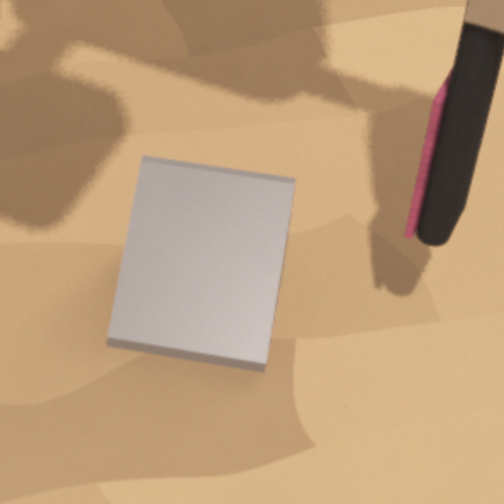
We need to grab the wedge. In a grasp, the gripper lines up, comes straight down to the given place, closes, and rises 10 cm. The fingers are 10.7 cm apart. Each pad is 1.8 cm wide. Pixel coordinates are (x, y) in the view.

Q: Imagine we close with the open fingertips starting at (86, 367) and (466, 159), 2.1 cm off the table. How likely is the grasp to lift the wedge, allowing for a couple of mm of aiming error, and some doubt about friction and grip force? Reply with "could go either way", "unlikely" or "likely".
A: unlikely
